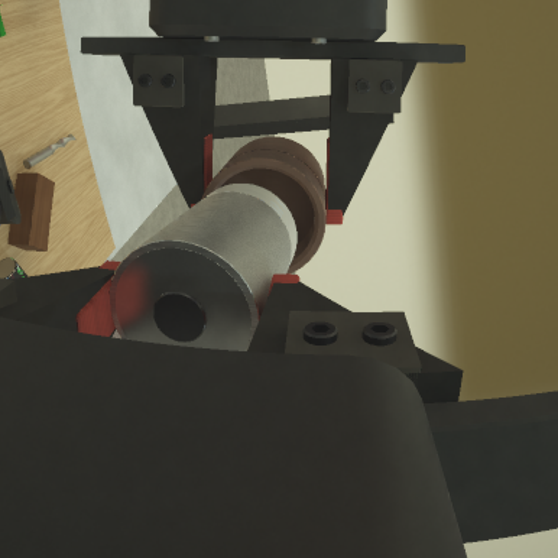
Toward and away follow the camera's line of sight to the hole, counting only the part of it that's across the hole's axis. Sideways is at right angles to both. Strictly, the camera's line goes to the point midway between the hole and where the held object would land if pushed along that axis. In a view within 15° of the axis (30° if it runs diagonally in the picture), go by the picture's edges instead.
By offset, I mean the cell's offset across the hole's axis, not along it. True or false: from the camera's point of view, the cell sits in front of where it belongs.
False
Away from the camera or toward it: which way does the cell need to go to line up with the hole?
toward
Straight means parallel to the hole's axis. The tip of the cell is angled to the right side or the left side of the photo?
It is angled to the right side.
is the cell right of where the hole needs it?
no
